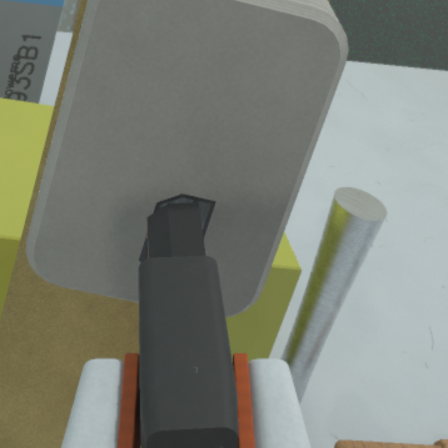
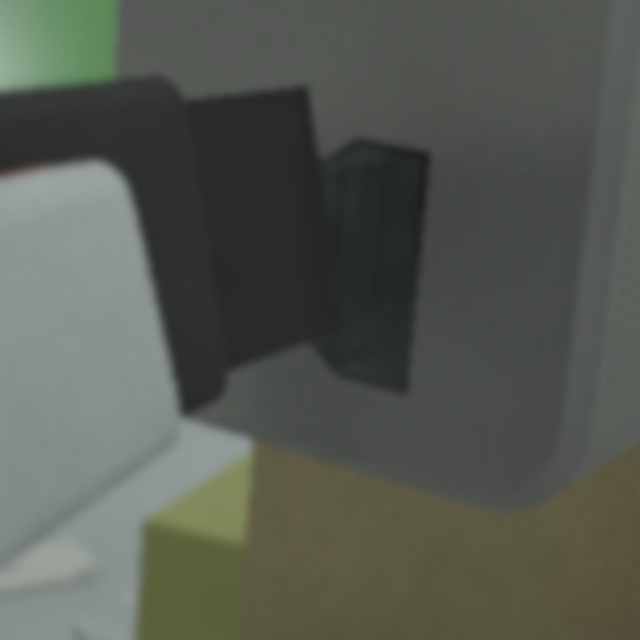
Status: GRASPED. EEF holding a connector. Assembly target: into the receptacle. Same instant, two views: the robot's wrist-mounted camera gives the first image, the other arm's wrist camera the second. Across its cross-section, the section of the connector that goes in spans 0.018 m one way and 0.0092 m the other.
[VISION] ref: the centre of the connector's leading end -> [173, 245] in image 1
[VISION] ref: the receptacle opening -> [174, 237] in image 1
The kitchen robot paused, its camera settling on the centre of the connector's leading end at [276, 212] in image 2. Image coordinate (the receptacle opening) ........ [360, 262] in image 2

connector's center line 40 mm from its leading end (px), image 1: [187, 429]
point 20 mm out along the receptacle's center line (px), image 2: [203, 308]
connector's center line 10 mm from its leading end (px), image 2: [195, 231]
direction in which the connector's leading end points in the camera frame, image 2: [0.43, -0.15, 0.89]
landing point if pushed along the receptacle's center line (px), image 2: [346, 196]
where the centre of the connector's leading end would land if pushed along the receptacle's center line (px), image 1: [172, 214]
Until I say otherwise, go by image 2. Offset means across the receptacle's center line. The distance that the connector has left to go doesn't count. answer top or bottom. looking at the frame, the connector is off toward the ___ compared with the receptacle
top
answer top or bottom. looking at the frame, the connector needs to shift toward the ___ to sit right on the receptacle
bottom
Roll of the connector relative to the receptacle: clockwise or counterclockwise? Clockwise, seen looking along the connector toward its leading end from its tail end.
counterclockwise
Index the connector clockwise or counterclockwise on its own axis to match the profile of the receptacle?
clockwise
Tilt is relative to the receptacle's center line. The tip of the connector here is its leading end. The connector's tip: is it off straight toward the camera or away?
Away, by 2°.
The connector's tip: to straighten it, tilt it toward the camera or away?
Toward, by 2°.
